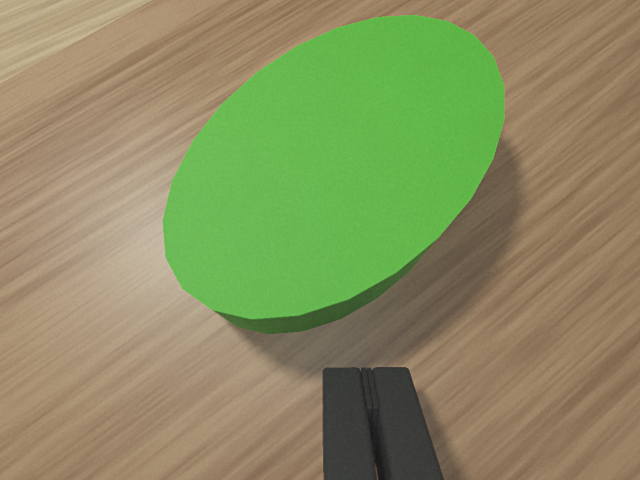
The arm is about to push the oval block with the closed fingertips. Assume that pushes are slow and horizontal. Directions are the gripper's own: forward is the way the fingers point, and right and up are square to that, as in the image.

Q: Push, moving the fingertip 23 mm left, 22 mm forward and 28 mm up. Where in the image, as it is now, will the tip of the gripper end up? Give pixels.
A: (290, 280)

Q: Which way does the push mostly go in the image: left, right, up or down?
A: up

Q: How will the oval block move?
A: It slides, and turns clockwise by about 20° (seen from above).

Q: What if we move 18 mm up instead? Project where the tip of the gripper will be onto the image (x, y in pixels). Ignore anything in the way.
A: (367, 344)
